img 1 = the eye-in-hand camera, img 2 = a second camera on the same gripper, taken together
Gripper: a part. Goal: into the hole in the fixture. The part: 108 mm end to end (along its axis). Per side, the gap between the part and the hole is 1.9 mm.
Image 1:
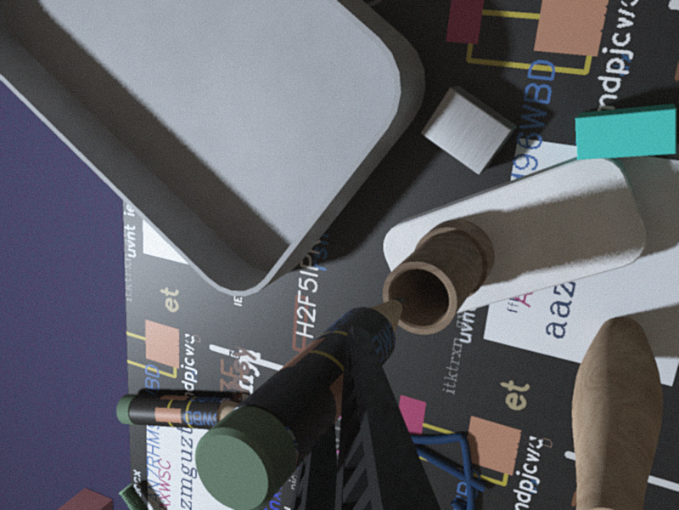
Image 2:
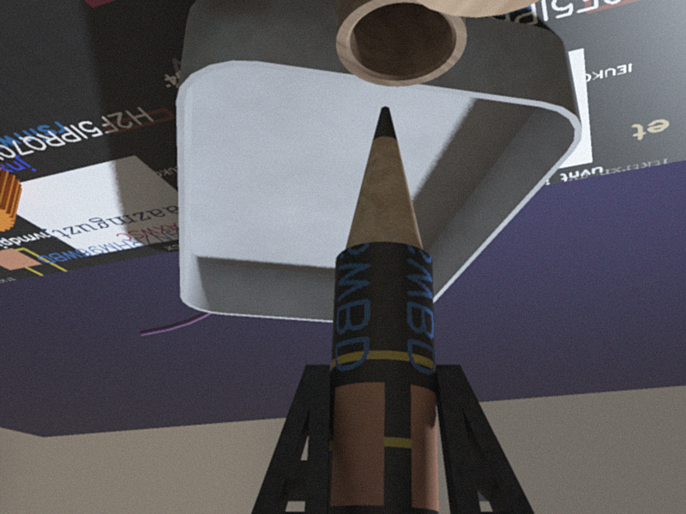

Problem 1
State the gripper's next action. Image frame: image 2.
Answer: Shift the part 3.8 mm right and 3.0 mm towards the camera. Then slide it straight in.
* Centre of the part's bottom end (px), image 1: (402, 299)
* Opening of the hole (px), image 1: (418, 298)
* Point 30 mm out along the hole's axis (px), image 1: (391, 330)
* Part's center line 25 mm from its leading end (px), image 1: (377, 324)
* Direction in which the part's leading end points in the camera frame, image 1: [0.39, -0.25, 0.89]
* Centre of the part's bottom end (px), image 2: (385, 109)
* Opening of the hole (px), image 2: (400, 44)
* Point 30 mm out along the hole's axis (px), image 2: (406, 164)
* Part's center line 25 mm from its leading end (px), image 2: (384, 215)
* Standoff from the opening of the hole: 14.3 mm
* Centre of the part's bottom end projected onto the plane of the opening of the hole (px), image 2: (383, 55)
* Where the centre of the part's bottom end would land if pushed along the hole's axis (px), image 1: (415, 285)
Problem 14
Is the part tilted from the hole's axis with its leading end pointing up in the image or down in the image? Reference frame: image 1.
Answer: Down
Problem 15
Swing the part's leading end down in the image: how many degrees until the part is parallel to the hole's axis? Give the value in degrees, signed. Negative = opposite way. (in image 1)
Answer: -2
